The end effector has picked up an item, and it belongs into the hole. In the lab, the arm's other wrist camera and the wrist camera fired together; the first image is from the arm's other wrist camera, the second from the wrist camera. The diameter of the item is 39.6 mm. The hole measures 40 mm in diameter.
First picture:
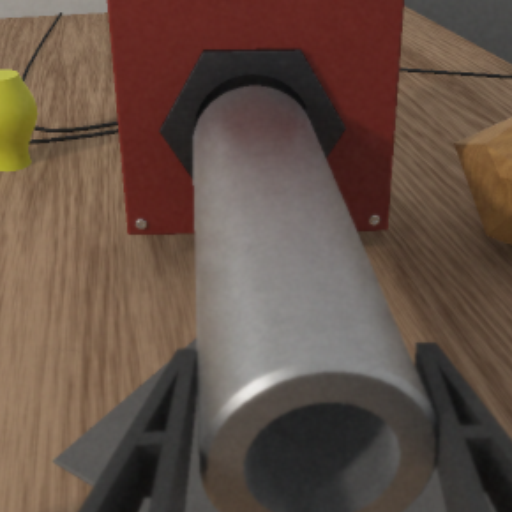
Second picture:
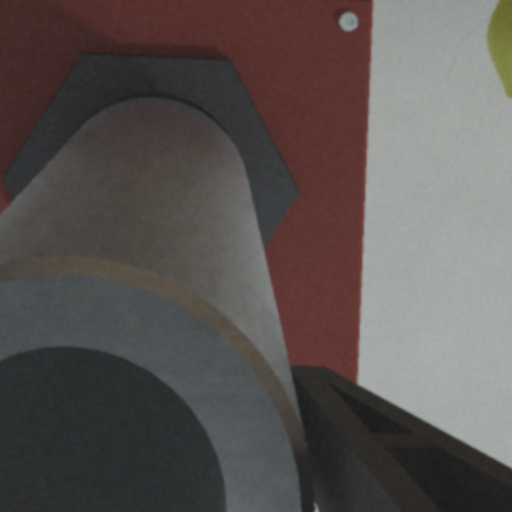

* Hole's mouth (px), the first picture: (252, 130)
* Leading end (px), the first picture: (253, 143)
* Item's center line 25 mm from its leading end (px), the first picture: (260, 175)
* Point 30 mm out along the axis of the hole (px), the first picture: (254, 166)
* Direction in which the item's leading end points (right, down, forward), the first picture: [-0.08, -0.40, 0.91]
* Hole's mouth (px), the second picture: (150, 185)
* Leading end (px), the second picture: (151, 194)
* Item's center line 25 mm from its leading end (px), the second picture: (144, 220)
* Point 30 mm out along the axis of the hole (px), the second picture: (152, 213)
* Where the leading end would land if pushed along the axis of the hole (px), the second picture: (150, 184)
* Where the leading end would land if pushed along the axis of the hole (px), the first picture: (252, 130)
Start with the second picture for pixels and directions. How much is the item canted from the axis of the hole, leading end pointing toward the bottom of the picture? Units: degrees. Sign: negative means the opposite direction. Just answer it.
0
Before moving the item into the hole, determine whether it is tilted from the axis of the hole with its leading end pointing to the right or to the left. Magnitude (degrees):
4° right
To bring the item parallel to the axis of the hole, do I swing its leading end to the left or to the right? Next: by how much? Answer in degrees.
4° left
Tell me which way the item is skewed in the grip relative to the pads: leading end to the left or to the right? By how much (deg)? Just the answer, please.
6° right
